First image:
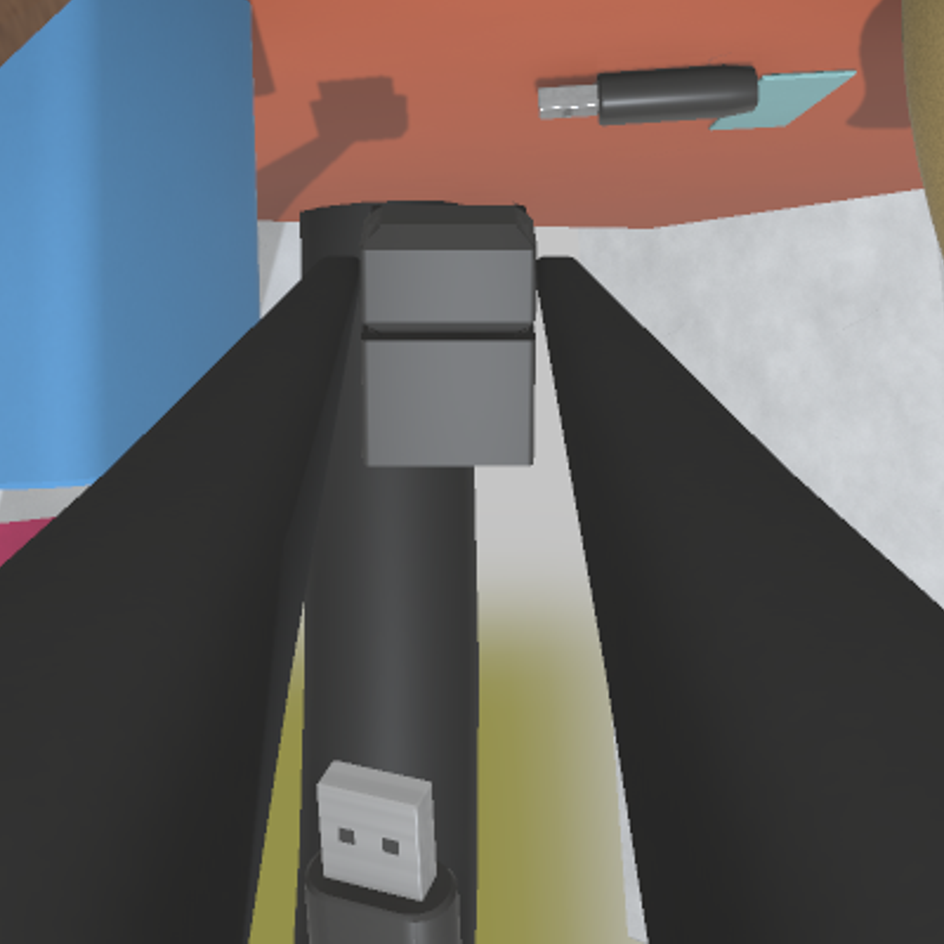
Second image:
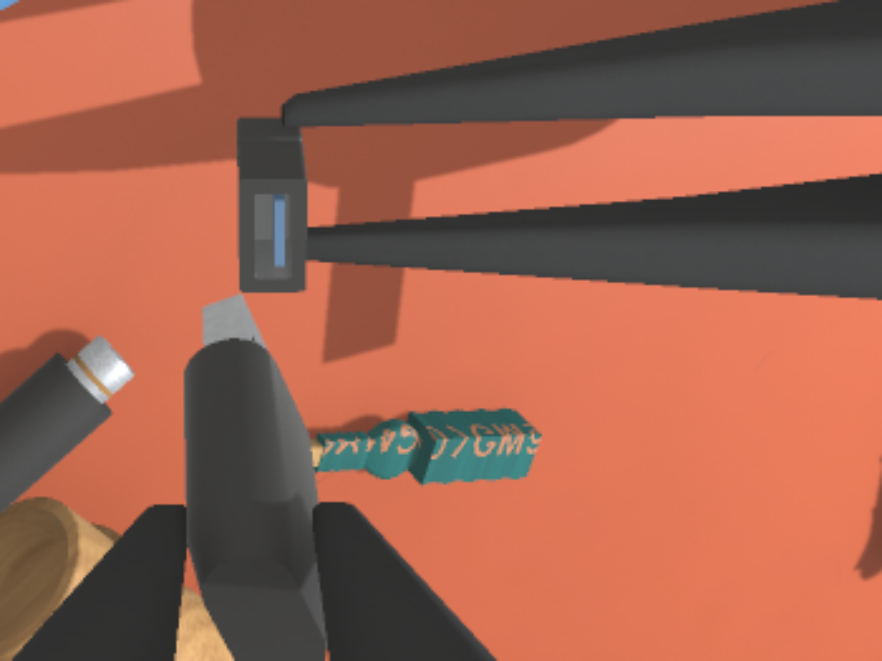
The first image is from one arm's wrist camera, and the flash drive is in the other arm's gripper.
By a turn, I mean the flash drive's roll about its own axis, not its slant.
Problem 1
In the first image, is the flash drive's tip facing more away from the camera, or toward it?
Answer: Toward
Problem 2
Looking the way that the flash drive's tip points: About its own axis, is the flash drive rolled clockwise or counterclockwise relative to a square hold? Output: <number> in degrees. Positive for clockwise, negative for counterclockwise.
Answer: -21
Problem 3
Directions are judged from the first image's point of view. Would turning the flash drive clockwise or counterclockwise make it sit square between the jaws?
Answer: Counterclockwise
